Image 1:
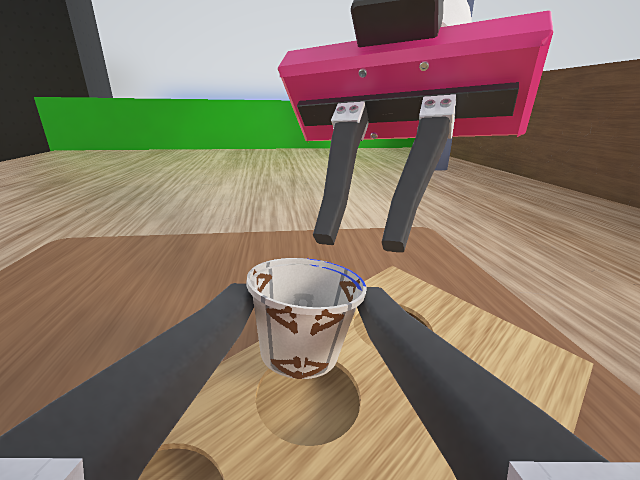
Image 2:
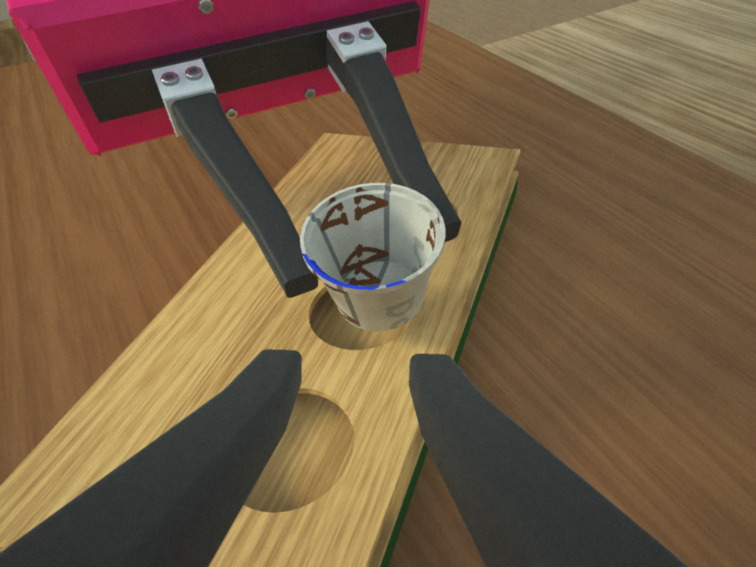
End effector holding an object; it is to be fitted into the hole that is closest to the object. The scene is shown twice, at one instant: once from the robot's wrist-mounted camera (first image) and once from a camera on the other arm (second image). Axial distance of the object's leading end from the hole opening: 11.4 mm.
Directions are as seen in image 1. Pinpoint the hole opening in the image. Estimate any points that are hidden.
[308, 393]
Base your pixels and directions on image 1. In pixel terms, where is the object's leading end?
[299, 351]
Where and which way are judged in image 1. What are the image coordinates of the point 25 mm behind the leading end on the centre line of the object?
[306, 290]
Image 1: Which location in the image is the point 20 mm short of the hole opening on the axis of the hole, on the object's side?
[312, 352]
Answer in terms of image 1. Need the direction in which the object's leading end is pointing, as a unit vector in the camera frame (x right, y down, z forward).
[-0.11, 0.95, 0.30]
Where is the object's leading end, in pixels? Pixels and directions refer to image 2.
[379, 294]
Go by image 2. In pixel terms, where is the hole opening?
[362, 307]
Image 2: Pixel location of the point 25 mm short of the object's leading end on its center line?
[373, 242]
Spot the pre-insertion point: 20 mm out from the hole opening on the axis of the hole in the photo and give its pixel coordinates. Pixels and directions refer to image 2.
[354, 264]
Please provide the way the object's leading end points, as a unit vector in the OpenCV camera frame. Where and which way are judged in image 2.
[0.08, 0.61, 0.79]
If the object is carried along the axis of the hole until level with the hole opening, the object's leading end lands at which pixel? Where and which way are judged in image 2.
[383, 318]
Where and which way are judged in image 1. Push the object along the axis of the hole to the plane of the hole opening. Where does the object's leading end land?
[298, 373]
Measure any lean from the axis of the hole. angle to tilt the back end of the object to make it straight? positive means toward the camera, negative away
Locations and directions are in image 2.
-10°
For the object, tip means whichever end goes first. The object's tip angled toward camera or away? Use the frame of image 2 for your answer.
away
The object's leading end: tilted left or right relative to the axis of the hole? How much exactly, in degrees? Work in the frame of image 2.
left, 1°
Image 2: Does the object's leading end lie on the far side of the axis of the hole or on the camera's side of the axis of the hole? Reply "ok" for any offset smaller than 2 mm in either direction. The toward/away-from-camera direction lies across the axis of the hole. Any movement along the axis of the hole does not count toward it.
camera's side
